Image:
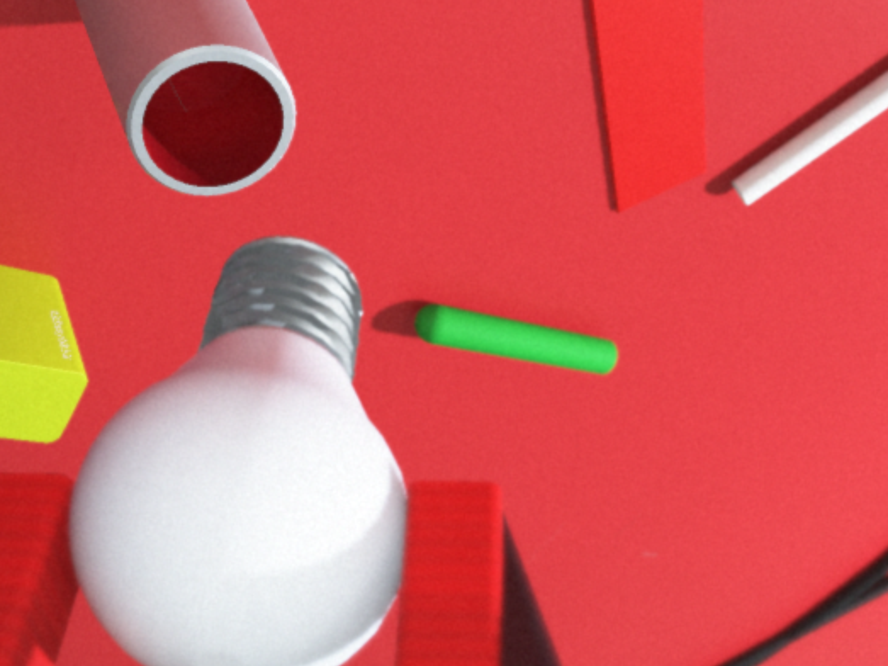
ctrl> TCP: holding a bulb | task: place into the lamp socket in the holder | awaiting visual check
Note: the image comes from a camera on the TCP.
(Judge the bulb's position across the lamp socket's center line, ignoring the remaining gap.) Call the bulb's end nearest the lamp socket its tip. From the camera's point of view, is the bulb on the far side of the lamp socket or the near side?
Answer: The near side

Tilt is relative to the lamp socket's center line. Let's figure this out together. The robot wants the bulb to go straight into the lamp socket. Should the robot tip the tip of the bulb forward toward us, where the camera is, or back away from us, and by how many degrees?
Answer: Forward toward us, 13 degrees.

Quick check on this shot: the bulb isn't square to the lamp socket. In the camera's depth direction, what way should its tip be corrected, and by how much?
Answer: Toward the camera, 13°

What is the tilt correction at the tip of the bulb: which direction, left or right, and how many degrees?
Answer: Left, 21°
